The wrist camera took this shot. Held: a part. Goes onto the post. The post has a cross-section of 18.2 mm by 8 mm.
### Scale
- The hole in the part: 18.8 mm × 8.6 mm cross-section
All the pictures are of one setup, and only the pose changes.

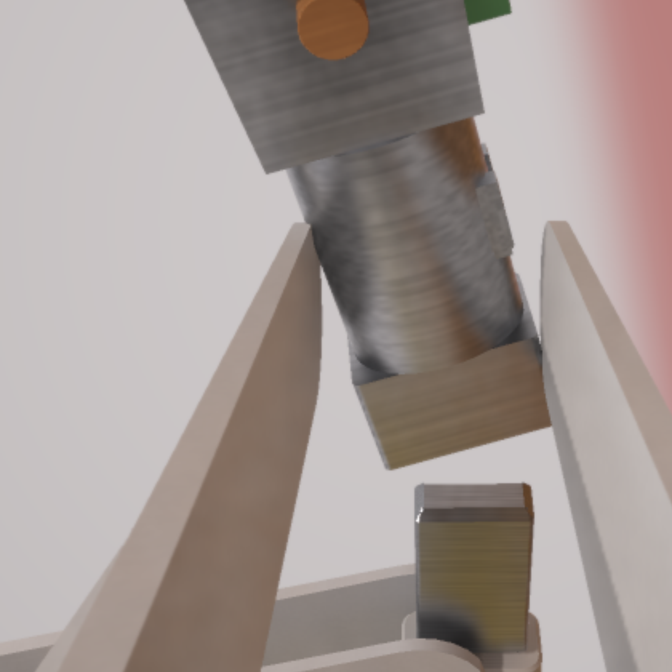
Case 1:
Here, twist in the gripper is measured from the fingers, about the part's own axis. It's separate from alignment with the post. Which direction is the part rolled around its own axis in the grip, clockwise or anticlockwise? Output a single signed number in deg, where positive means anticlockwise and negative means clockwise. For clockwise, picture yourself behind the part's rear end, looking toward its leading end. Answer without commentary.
+7
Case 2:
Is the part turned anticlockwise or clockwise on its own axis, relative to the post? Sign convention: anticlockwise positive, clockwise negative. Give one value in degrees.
+7
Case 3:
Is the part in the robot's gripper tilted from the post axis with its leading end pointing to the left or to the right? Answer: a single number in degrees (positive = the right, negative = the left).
+14
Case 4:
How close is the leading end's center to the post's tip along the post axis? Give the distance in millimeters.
20.1 mm

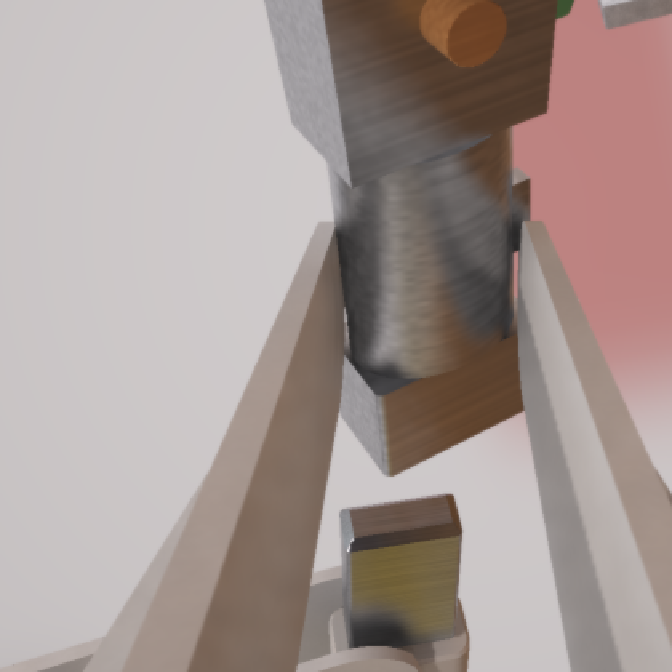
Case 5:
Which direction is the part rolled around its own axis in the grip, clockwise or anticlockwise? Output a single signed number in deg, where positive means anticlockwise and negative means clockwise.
+31
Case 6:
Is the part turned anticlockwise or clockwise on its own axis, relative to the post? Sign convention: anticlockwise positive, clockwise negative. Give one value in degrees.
+20
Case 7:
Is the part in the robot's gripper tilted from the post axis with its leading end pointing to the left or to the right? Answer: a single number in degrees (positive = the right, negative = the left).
+4
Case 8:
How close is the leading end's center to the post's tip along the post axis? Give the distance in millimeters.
22.6 mm

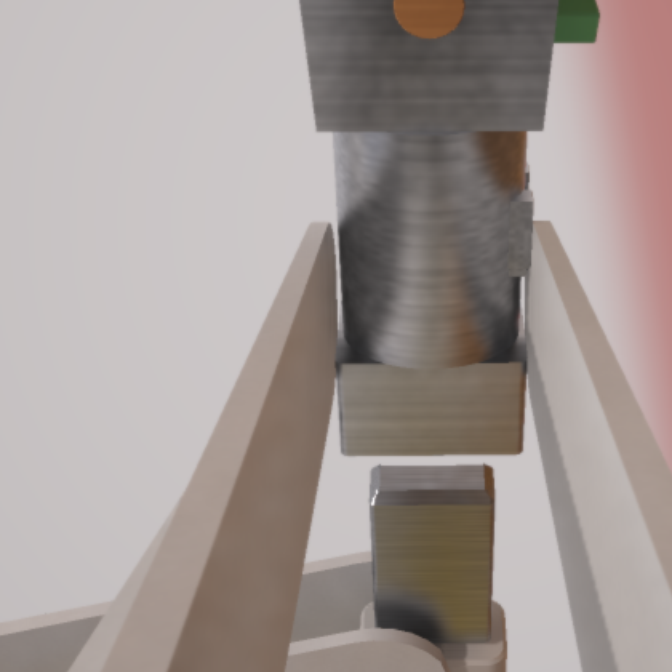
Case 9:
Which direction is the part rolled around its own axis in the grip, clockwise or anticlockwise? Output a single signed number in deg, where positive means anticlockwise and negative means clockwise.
0
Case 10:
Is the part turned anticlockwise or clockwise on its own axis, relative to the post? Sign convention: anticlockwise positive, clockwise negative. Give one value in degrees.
0
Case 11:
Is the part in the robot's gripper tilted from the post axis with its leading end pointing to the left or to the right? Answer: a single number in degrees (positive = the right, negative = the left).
0
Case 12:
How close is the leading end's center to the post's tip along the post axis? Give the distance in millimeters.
10.8 mm

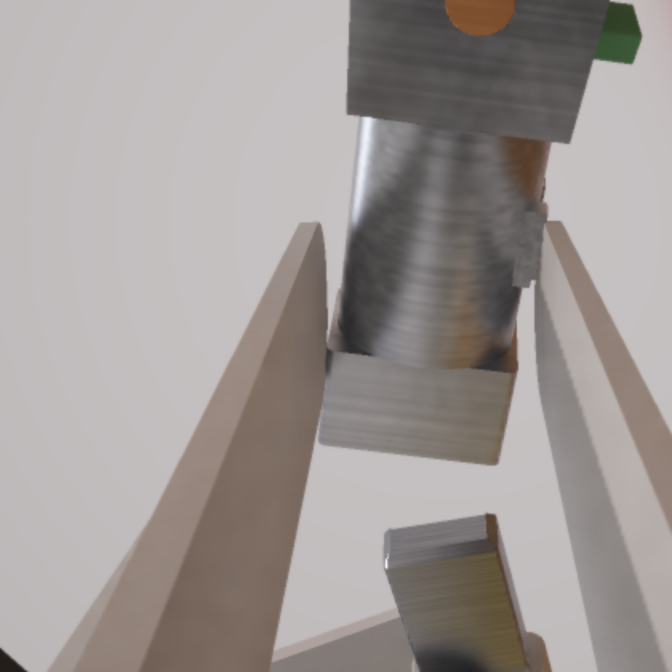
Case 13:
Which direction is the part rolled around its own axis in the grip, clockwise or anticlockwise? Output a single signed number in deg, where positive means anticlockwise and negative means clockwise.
-3
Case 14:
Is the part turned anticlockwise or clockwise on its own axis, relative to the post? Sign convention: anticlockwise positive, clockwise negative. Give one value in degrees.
-3
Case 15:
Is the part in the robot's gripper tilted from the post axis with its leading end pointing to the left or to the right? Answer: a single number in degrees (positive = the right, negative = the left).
-19
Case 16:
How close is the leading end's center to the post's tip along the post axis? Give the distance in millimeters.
27.0 mm

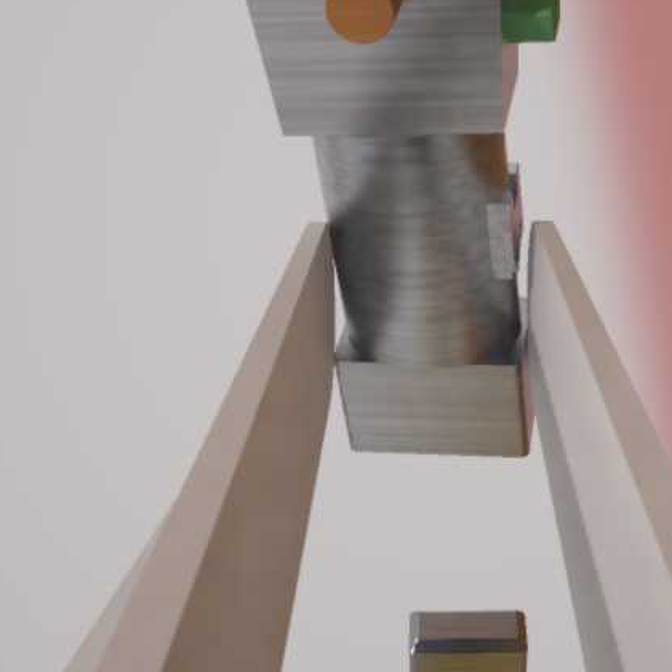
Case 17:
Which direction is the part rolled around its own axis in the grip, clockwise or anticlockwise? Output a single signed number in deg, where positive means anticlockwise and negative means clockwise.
-10
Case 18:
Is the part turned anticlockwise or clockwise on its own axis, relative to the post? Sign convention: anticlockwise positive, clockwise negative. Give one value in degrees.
-10
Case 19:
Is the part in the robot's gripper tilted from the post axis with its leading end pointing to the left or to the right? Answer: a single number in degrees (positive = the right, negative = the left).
+6
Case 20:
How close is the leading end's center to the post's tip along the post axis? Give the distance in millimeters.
38.0 mm

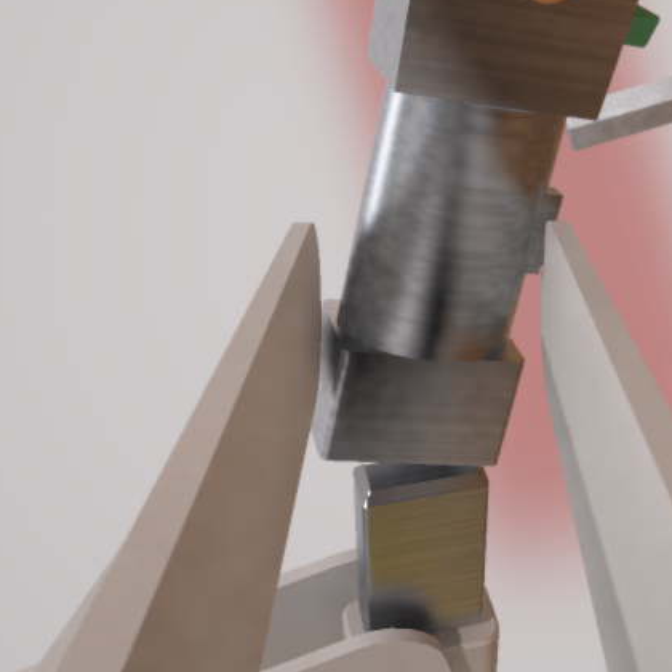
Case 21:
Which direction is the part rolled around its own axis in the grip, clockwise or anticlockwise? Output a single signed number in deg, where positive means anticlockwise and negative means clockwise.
+15
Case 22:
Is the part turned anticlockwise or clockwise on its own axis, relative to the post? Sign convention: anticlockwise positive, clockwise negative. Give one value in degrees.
0
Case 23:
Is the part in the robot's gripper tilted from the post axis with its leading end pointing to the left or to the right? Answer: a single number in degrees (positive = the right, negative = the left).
-12
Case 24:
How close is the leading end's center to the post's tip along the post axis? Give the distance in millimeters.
6.3 mm

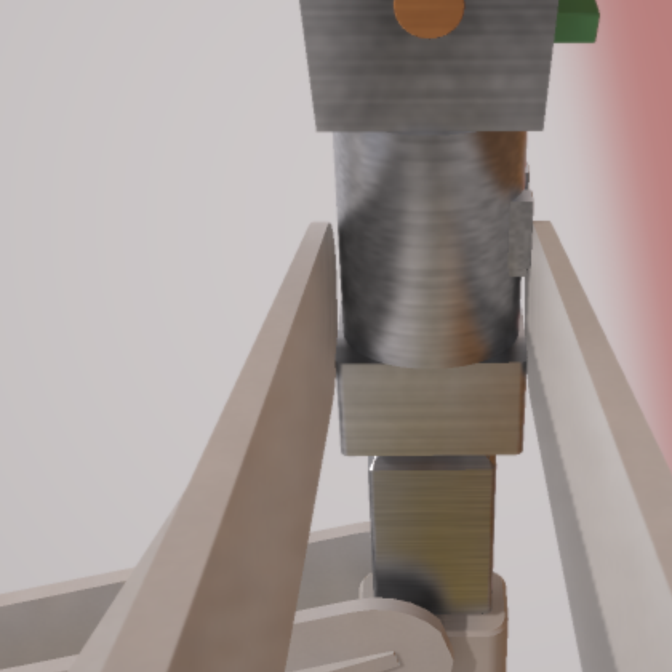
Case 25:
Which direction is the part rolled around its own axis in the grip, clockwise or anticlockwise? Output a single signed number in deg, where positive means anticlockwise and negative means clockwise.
0
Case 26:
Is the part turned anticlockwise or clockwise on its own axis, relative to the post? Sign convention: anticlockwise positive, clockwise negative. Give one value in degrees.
0
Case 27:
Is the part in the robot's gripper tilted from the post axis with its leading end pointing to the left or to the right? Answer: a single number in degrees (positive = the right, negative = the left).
0
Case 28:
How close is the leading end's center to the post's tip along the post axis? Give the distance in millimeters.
4.2 mm

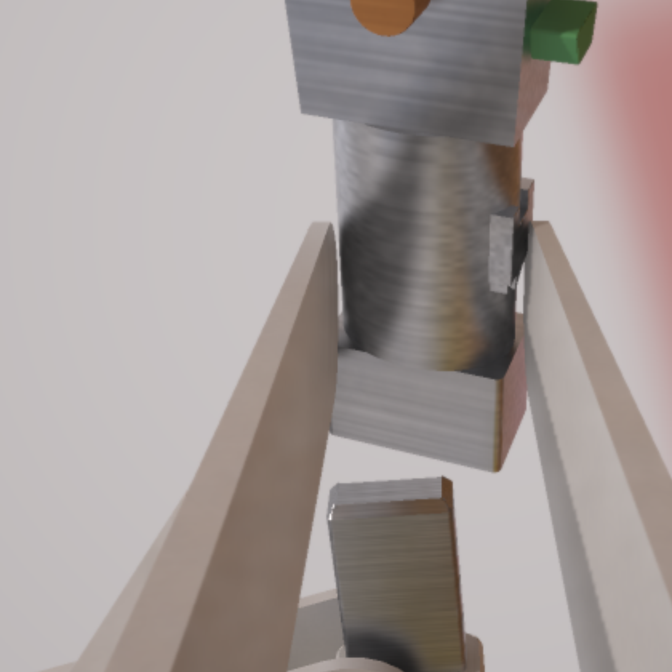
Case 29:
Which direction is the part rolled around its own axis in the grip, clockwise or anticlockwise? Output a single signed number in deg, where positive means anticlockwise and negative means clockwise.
-19
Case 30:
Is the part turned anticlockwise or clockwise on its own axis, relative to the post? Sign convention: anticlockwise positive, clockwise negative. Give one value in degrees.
-19
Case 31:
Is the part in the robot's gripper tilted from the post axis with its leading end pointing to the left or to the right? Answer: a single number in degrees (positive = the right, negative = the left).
-3
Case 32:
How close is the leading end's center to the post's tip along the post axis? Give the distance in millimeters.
11.6 mm
